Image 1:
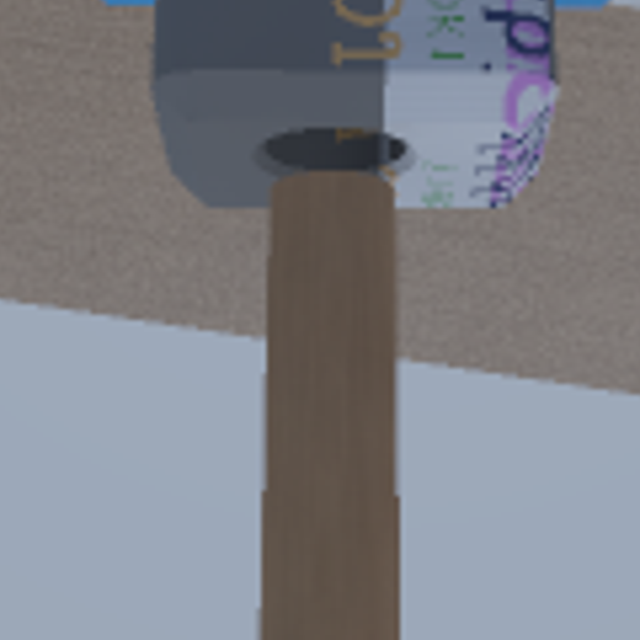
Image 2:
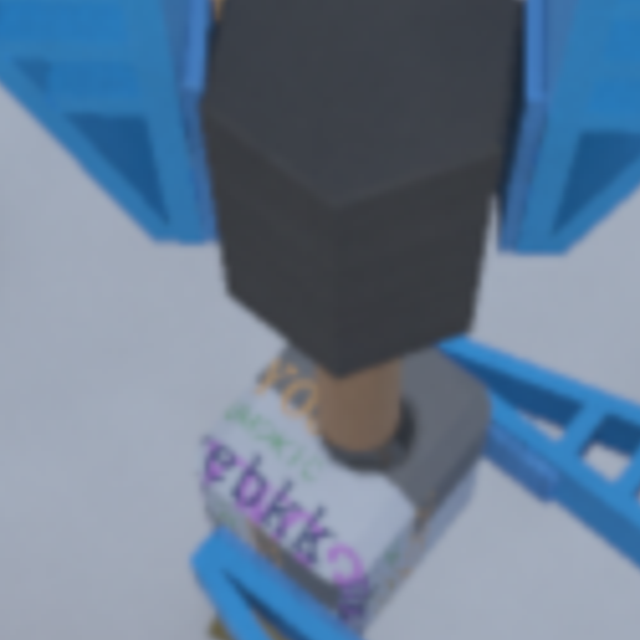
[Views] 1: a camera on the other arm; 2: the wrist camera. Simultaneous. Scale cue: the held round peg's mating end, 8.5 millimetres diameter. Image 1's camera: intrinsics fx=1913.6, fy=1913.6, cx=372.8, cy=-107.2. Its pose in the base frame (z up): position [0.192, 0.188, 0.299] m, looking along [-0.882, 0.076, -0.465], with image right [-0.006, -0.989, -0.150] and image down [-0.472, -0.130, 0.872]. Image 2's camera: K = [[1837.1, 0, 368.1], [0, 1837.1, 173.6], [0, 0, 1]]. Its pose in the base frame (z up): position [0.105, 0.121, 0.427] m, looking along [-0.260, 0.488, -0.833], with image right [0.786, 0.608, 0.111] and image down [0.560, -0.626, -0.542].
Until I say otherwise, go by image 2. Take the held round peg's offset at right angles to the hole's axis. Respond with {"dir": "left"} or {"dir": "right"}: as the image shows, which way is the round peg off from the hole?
{"dir": "left"}
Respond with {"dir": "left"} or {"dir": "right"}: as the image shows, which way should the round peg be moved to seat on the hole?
{"dir": "right"}
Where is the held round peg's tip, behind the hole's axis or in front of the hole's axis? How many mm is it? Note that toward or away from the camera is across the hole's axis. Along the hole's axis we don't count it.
Behind, 1.0 mm
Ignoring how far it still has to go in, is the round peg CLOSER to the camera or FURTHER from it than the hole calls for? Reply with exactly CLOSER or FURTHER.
FURTHER
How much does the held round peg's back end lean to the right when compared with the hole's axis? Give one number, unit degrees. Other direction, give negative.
-0.5
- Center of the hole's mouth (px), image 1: [334, 157]
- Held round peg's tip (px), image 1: [332, 191]
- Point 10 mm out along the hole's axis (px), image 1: [333, 303]
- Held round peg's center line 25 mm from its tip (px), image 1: [330, 582]
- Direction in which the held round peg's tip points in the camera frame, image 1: [0.00, -0.89, 0.47]
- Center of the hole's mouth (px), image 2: [367, 426]
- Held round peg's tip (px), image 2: [357, 410]
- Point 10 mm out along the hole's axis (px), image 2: [369, 393]
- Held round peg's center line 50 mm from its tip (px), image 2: [361, 201]
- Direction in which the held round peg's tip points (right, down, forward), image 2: [-0.01, 0.44, 0.90]
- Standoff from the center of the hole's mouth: 1.9 mm
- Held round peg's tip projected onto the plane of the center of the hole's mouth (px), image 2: [357, 416]
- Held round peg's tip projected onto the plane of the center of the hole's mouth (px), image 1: [332, 165]
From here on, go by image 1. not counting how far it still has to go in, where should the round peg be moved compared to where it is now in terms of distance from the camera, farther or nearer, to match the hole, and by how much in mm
nearer, 1.4 mm
